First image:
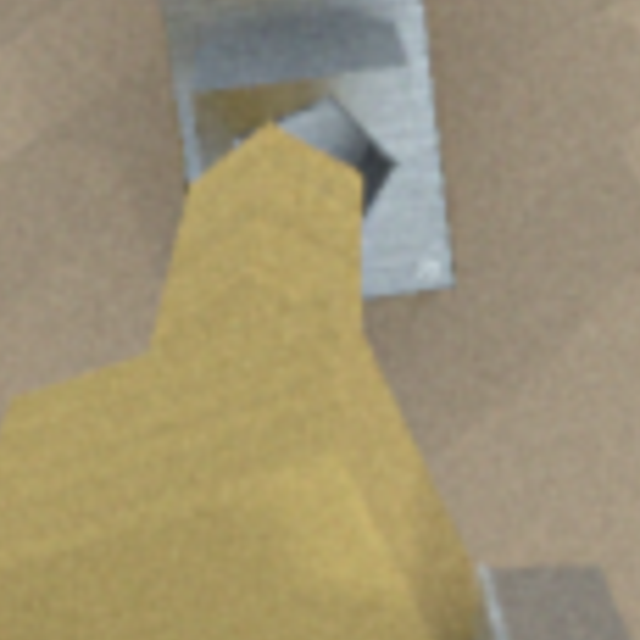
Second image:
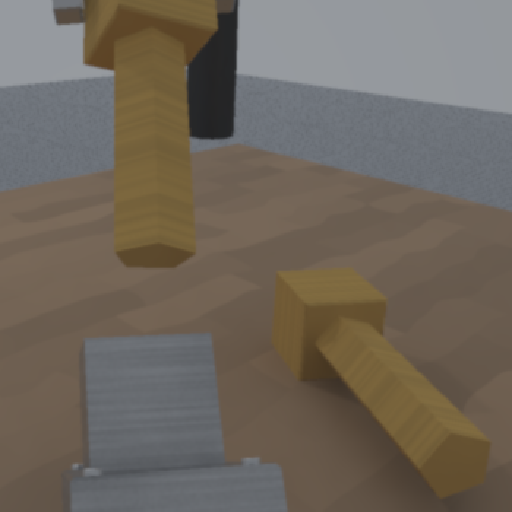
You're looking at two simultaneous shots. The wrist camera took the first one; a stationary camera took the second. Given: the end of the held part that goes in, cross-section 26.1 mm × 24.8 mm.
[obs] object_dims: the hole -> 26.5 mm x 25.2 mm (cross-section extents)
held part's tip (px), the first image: (277, 204)
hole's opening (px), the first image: (313, 179)
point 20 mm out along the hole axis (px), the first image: (317, 215)
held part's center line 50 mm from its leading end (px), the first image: (260, 351)
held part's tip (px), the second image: (154, 257)
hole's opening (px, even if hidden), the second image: (140, 344)
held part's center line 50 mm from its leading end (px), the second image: (150, 123)
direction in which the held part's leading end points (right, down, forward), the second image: [0.00, 0.89, -0.46]
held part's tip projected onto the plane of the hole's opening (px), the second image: (161, 341)
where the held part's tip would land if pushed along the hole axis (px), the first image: (275, 156)

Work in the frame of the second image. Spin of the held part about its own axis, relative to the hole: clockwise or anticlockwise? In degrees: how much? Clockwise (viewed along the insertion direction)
anticlockwise, 16 deg

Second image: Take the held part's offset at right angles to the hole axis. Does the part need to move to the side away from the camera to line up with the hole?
Yes

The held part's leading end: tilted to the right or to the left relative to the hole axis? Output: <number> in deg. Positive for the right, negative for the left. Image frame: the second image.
-3

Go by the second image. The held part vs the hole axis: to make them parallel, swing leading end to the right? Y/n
yes

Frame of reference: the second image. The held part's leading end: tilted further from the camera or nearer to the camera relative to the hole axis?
nearer

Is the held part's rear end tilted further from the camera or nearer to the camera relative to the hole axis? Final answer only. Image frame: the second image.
further

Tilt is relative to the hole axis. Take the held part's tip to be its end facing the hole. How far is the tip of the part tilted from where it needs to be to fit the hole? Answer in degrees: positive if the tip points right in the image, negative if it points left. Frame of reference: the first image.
+4°

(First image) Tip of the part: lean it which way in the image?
Left
